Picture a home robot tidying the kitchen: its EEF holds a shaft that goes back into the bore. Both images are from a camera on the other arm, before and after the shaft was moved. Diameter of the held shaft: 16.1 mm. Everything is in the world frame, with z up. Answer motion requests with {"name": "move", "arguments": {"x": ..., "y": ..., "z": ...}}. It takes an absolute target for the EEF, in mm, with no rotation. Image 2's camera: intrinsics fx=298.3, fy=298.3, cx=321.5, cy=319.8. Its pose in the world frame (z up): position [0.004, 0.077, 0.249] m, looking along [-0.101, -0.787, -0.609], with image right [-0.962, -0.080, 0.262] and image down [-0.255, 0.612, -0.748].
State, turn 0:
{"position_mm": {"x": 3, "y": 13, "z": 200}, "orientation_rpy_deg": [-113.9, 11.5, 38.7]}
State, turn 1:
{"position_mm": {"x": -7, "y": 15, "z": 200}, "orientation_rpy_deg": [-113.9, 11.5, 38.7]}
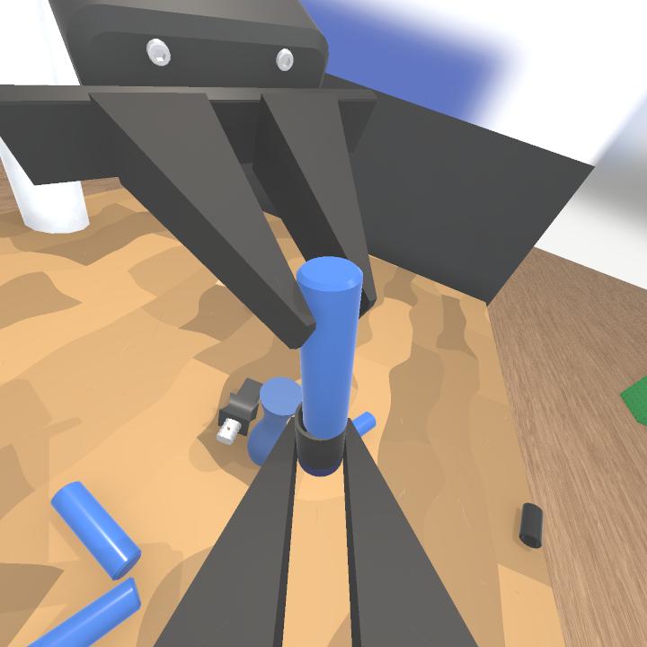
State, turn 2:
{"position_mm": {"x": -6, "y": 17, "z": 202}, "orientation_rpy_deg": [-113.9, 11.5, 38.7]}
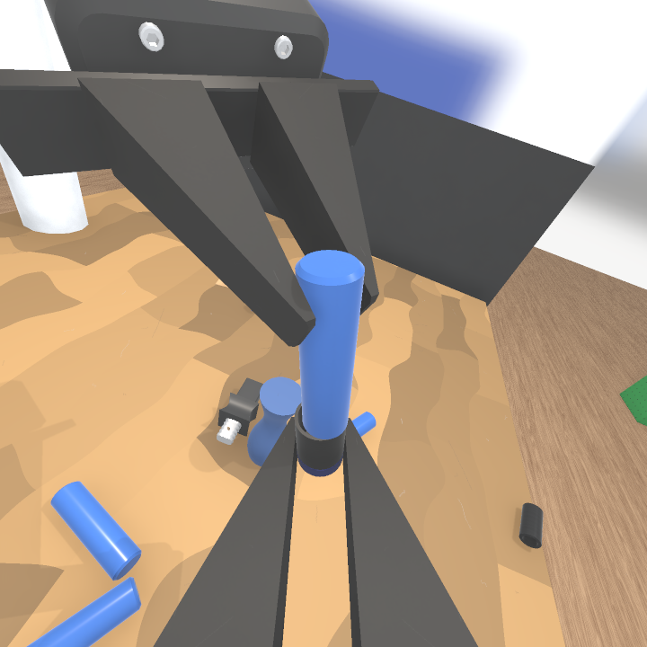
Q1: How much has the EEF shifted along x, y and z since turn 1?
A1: {"x": 1, "y": 2, "z": 2}
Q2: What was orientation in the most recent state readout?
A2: [-113.9, 11.5, 38.7]
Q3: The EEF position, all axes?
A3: {"x": -6, "y": 17, "z": 202}
